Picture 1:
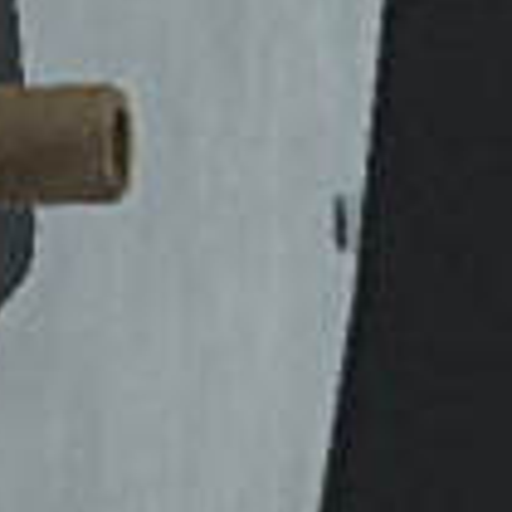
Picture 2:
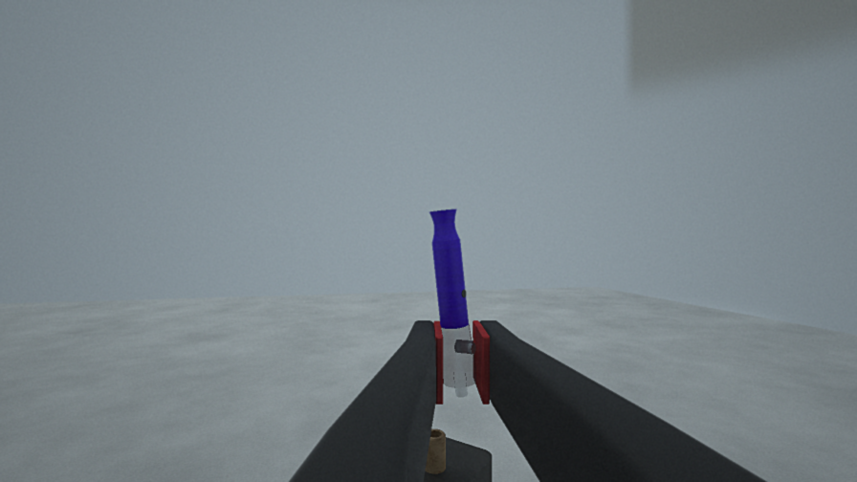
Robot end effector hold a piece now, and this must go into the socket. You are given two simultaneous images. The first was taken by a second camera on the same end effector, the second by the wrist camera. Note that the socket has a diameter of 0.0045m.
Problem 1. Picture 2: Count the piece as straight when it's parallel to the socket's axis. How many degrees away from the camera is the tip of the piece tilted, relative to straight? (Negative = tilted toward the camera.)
2°
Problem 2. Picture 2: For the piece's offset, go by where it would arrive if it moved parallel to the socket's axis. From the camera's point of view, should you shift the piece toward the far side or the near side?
The near side
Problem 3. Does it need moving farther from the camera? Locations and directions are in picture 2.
No.
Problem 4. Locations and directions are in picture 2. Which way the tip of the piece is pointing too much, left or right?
It points too much to the right.
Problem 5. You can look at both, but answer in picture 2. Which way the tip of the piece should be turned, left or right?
It should be turned to the left.
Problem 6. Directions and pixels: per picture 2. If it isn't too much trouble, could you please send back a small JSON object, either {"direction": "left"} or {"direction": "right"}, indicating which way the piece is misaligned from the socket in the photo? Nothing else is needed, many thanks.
{"direction": "right"}
